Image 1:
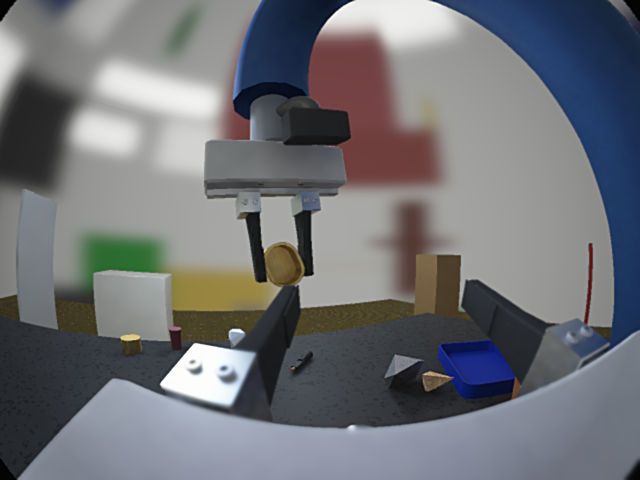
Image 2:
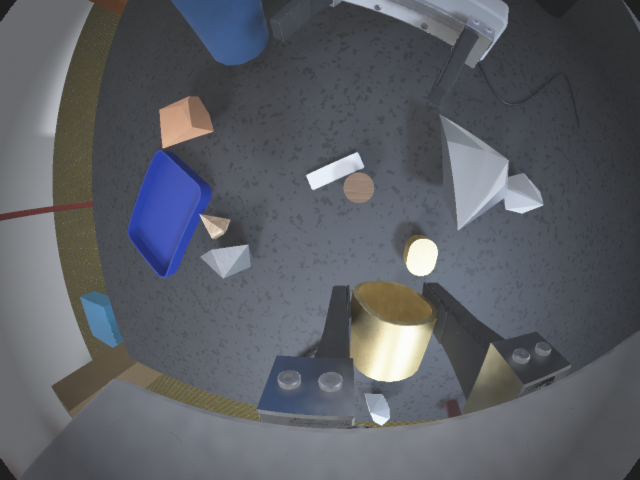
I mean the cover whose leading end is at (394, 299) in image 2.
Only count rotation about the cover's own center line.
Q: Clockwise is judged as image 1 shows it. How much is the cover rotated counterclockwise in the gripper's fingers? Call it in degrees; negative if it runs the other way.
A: +19
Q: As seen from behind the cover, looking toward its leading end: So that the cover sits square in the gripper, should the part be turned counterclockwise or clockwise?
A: Counterclockwise
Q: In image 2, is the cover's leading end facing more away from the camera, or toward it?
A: Toward
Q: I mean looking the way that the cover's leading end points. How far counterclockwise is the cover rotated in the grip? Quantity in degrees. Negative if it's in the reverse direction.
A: -19
